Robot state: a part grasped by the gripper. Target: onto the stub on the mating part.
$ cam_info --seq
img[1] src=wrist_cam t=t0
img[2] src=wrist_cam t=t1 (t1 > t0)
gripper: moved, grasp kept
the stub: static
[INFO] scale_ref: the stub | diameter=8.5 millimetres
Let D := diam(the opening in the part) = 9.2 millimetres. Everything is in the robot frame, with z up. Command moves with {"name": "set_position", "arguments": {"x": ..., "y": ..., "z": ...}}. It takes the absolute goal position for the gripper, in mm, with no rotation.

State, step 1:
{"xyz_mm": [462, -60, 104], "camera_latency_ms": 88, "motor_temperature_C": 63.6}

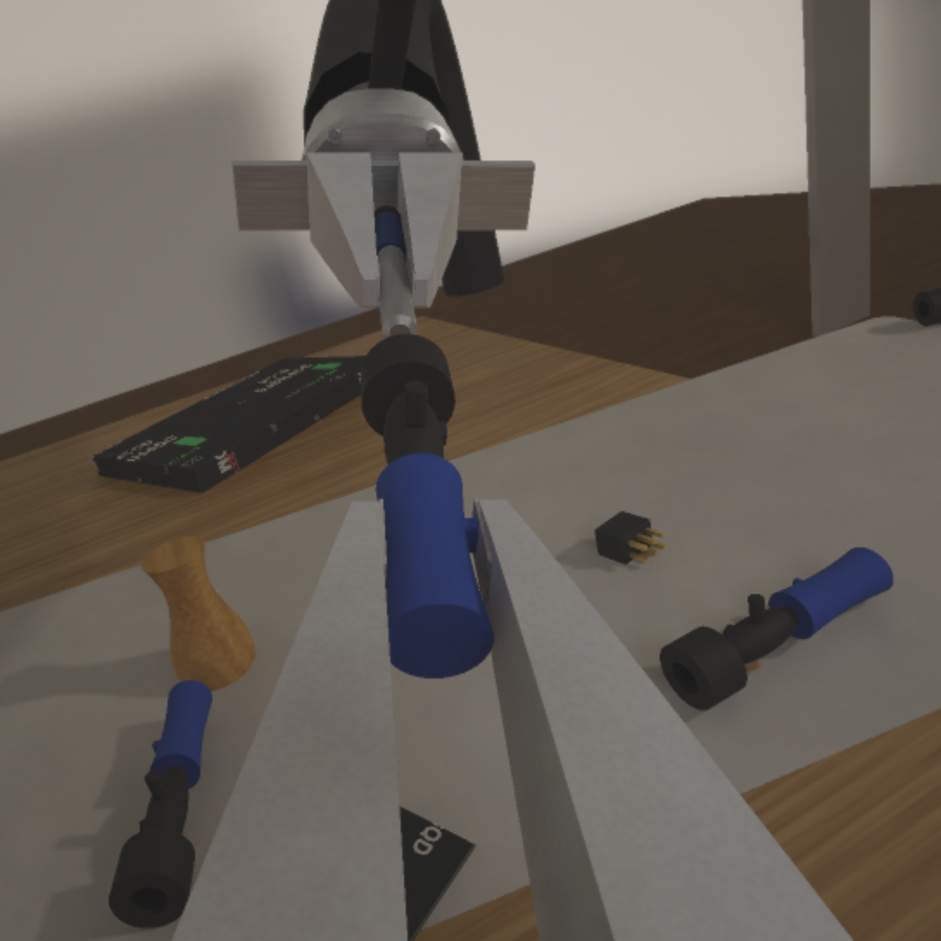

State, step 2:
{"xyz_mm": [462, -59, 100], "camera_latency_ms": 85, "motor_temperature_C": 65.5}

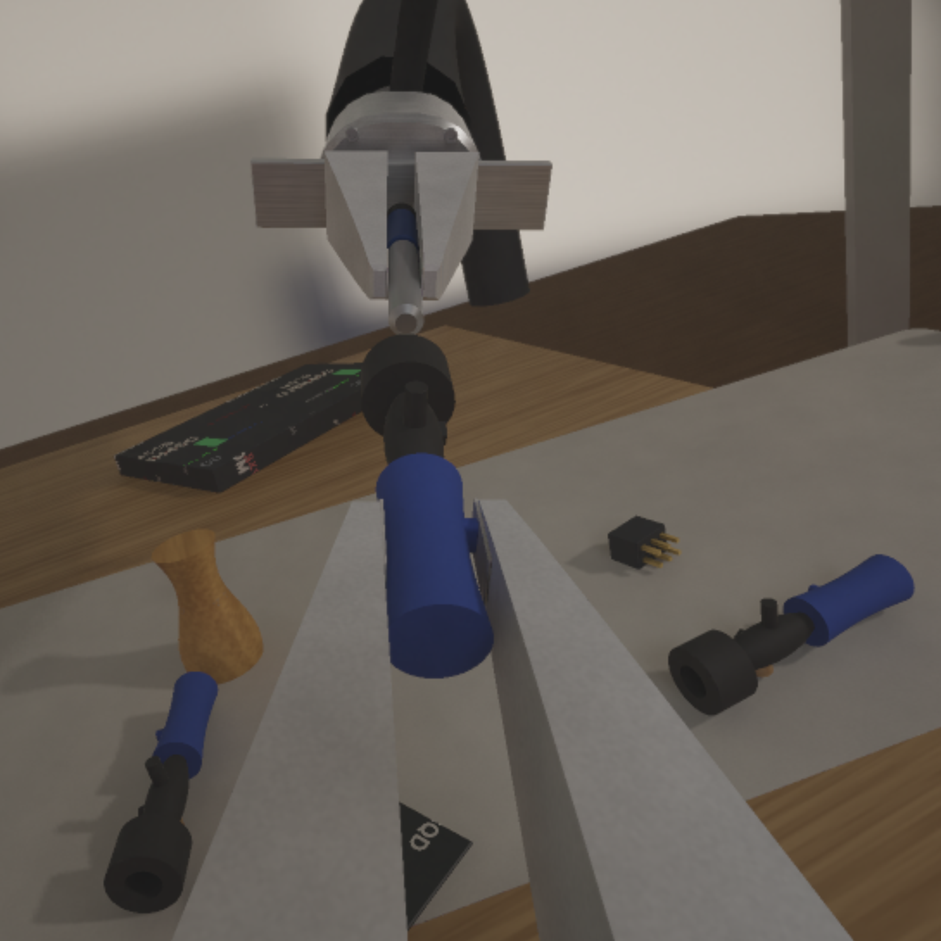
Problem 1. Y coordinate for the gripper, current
-59
